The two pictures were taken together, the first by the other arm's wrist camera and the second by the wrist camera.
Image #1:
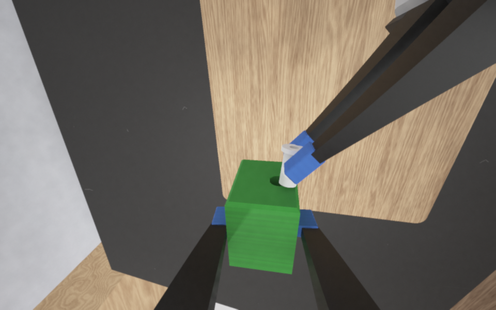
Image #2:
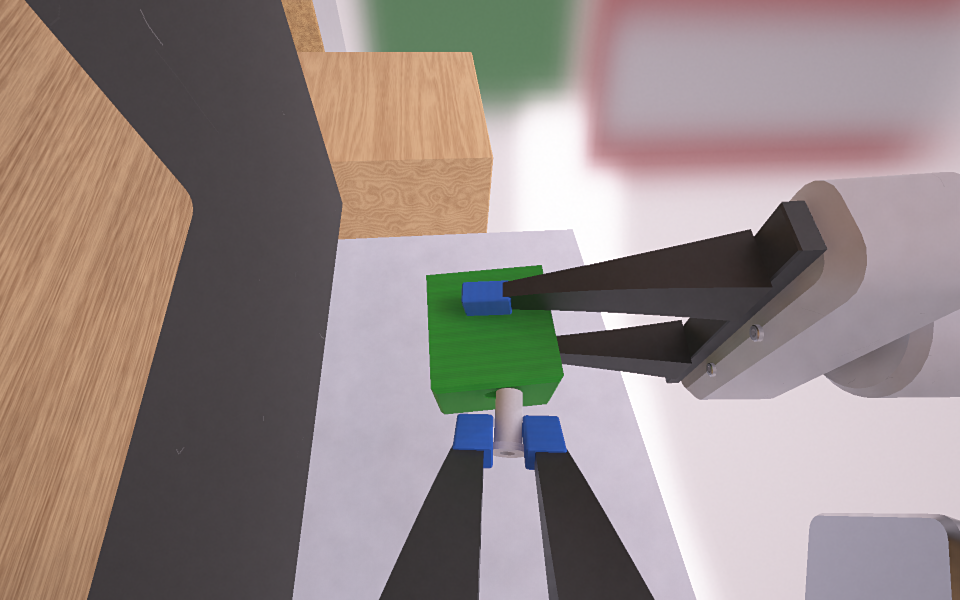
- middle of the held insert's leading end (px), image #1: (287, 183)
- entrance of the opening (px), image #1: (278, 180)
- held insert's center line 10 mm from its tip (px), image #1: (291, 164)
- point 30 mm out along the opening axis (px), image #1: (282, 122)
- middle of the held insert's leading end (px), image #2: (509, 393)
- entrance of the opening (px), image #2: (498, 394)
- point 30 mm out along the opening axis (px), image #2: (510, 498)
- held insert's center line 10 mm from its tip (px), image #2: (508, 425)
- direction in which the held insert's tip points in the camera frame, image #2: [0.07, -0.83, 0.55]
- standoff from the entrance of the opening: 0.9 mm
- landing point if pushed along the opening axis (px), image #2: (508, 390)
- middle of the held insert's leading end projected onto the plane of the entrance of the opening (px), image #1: (287, 185)

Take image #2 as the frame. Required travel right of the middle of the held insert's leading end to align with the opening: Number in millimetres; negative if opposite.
-3.6

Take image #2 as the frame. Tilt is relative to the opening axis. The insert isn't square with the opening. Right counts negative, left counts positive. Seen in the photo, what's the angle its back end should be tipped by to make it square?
-9°

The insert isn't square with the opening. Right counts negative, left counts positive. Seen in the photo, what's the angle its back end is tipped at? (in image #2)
9°

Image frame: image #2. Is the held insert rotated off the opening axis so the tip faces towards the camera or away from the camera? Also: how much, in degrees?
6 degrees away

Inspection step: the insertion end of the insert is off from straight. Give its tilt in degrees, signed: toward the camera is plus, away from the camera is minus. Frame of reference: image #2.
-6°

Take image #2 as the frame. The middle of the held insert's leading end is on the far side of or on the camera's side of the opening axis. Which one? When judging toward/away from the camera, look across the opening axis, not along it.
camera's side

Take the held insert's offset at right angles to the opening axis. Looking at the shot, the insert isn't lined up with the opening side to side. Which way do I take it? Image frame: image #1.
Left

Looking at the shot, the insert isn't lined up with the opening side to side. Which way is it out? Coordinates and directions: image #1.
Right
